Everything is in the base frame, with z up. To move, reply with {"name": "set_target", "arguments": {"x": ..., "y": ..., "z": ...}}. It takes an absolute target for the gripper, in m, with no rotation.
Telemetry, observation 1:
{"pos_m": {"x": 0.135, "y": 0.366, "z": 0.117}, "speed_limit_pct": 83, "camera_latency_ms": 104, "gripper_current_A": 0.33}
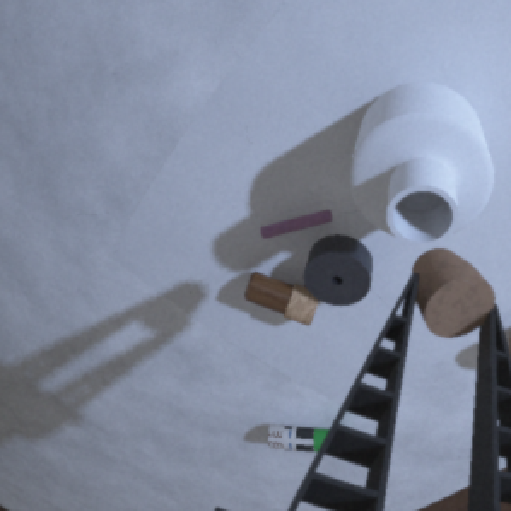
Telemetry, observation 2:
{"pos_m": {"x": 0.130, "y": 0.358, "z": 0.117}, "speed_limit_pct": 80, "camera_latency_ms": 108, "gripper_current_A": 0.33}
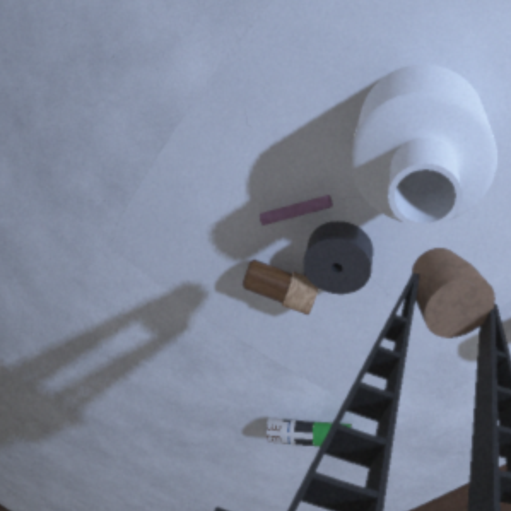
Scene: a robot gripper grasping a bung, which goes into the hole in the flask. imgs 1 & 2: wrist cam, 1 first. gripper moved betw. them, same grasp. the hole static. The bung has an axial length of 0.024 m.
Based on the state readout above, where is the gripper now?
{"x": 0.130, "y": 0.358, "z": 0.117}
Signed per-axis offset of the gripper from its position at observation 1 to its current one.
{"x": -0.005, "y": -0.008, "z": 0.000}
